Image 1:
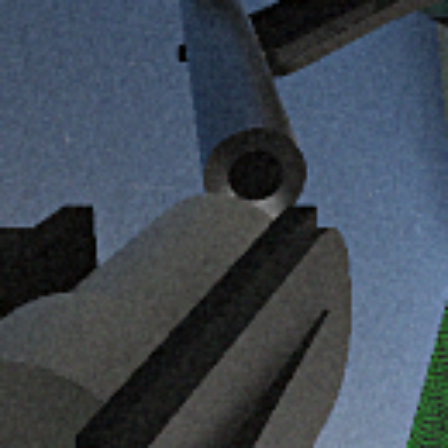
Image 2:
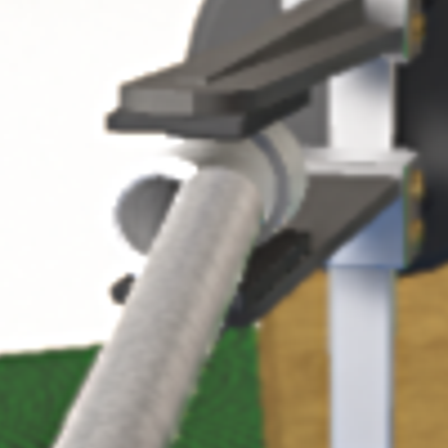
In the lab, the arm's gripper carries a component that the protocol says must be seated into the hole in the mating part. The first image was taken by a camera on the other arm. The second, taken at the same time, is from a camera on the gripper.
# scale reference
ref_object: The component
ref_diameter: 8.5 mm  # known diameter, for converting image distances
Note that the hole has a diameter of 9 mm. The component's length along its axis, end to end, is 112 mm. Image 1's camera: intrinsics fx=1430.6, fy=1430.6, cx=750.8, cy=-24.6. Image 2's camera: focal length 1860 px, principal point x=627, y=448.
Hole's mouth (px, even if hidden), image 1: x=219, y=264
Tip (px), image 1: x=255, y=175
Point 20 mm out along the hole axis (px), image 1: x=289, y=189
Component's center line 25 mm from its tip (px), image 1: x=238, y=110
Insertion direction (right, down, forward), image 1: [0.02, 0.17, -0.99]
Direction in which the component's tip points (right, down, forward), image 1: [0.39, 0.14, -0.91]
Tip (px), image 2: x=221, y=205
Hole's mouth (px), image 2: x=162, y=221
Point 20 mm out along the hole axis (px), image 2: x=104, y=256
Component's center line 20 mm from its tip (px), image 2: x=171, y=318
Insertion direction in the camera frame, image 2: [0.02, -0.27, 0.96]
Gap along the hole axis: 3.3 mm
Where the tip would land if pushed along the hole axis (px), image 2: x=229, y=200
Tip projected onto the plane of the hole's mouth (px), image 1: x=242, y=187
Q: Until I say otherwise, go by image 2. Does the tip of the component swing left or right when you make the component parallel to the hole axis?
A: Left
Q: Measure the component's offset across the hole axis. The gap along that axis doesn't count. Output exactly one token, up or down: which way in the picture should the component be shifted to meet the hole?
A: down
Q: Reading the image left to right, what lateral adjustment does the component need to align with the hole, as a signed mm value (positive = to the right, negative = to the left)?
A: -6.8 mm
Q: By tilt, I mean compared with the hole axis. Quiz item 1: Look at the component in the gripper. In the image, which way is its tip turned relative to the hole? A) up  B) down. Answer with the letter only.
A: A
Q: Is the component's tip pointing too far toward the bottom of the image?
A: No
